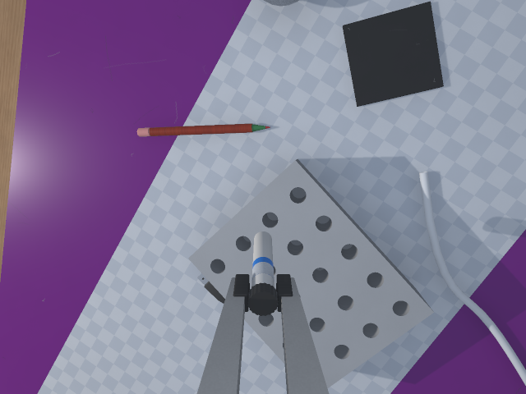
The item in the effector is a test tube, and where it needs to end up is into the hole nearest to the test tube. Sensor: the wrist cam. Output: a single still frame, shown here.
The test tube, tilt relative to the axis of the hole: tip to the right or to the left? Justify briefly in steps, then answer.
Tip at (262, 238)
50 mm back along its center line: (262, 289)
If it were straight, that would be at (247, 265)
The difference has a component of 14.5 px to the right
At about 2.07 px/mm, that's 14.5 / 2.07 = 7.0 mm
Its tail end leans asin(7.0 / 50) = 8° that way, so its tip points to the left
Final answer: Left
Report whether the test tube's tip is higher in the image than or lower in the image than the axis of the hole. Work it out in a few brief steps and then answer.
Tip at (262, 238), hole at (270, 220)
Gap along the axis ≈ 38.0 mm
Pushed straight in, it lands at (270, 225)
Its miss has a component of 5.1 px toward the bottom of the picture
Scale that way ≈ 1.34 px/mm
Offset = 5.1 / 1.34 = 3.8 mm
Final answer: Lower
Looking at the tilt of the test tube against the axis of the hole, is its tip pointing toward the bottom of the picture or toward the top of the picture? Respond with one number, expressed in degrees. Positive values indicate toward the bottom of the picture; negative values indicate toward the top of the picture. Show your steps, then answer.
Tip at (262, 238)
50 mm back along its center line: (262, 289)
If it were straight, that would be at (247, 265)
The difference has a component of 25.4 px toward the bottom of the picture
At about 2.01 px/mm, that's 25.4 / 2.01 = 12.6 mm
Its tail end leans asin(12.6 / 50) = 15° that way, so its tip points toward the top of the picture
Final answer: -15
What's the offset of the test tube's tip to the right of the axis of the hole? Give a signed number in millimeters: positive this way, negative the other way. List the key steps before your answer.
Tip at (262, 238), hole at (270, 220)
Gap along the axis ≈ 38.0 mm
Pushed straight in, it lands at (270, 225)
Its miss has a component of 0.4 px to the right
Scale that way ≈ 1.36 px/mm
Offset = 0.4 / 1.36 = 0.3 mm
Final answer: +0.3
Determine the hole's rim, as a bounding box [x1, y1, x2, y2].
[262, 212, 278, 227]
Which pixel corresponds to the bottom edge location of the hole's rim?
(270, 227)
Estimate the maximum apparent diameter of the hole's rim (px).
16
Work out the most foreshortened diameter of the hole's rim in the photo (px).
15
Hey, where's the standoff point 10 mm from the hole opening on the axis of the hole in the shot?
(268, 222)
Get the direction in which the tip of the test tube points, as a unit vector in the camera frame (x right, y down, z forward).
[0.00, -0.38, 0.92]
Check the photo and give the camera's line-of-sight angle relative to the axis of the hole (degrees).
14
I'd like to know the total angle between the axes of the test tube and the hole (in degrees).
17
